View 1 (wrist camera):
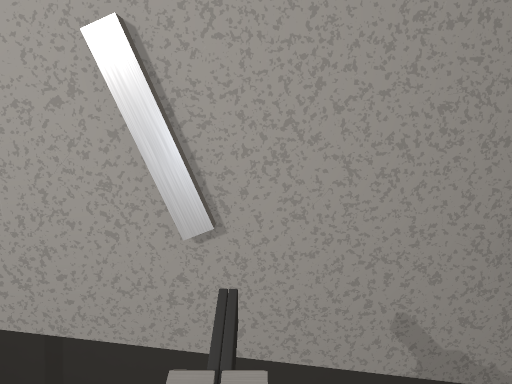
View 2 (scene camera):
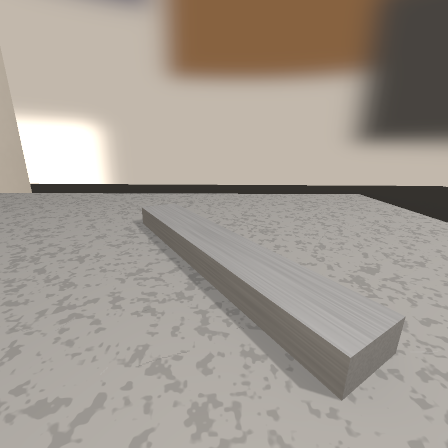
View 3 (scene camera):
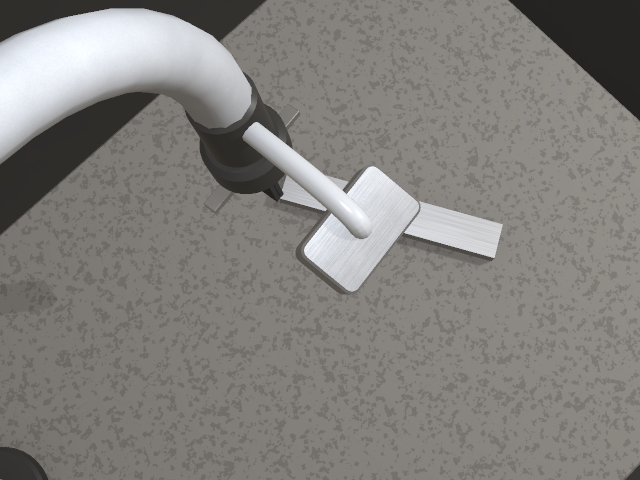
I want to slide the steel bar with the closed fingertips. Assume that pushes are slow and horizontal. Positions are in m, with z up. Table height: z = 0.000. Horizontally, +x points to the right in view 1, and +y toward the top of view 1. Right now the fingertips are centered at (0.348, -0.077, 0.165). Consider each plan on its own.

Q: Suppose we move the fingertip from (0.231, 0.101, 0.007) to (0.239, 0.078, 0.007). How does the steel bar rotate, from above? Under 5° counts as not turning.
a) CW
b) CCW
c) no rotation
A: c

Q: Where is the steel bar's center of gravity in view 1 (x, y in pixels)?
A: (154, 135)

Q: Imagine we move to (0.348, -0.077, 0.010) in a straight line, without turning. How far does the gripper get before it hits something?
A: All the way

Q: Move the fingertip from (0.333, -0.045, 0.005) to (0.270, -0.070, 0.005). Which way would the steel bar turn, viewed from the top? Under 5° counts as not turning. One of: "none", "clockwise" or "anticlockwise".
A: clockwise

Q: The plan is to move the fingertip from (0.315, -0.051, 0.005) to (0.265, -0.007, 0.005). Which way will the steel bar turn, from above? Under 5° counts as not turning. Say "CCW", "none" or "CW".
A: CW

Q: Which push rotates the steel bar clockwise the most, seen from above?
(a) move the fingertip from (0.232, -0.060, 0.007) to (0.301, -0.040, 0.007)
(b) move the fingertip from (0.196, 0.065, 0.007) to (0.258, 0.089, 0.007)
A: (b)

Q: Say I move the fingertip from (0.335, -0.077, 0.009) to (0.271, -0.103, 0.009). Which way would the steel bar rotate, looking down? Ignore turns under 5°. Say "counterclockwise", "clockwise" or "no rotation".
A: clockwise

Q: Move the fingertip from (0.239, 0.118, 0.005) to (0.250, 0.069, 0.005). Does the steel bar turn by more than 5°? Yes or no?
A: No
